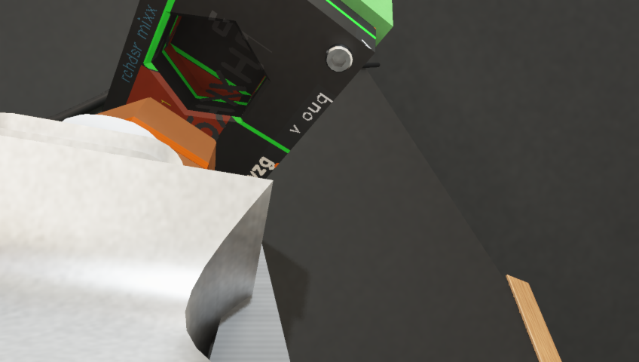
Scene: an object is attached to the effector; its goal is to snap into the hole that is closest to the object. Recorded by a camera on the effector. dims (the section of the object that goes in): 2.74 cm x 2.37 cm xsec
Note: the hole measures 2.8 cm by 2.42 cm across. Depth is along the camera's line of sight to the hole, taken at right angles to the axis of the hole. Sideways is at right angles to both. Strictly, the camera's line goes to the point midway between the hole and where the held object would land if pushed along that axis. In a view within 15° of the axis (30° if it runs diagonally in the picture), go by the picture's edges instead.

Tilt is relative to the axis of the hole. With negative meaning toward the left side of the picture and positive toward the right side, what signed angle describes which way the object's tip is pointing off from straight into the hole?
-3°
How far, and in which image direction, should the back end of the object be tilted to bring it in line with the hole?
3° to the left
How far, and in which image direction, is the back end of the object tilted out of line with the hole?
3° to the right
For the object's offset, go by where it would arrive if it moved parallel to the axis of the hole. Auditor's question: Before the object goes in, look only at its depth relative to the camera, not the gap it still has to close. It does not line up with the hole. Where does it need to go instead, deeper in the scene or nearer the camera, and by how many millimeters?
Nearer the camera, 5.5 mm
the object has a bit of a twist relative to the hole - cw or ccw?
ccw
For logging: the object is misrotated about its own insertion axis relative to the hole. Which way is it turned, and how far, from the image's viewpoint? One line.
counterclockwise 23 degrees
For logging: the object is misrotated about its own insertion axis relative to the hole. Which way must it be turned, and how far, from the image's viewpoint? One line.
clockwise 23 degrees
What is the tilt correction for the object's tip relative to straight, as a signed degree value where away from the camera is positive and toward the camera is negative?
-7°
